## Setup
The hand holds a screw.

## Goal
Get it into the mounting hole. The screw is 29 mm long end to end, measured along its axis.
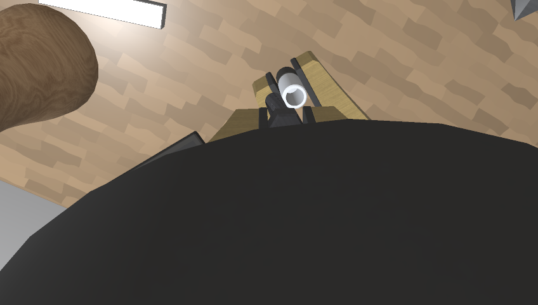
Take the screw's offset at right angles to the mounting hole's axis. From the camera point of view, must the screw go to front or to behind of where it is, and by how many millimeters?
To behind, 2 mm

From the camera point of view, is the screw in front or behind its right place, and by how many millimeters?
In front, 2 mm

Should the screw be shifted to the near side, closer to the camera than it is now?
No

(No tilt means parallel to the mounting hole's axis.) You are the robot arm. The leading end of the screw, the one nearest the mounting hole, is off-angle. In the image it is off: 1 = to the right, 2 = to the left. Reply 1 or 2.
2

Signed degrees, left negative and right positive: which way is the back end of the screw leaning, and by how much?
+3°

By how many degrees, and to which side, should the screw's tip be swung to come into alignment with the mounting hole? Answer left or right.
3 degrees, right

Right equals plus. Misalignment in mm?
-7 mm

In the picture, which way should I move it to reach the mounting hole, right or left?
right
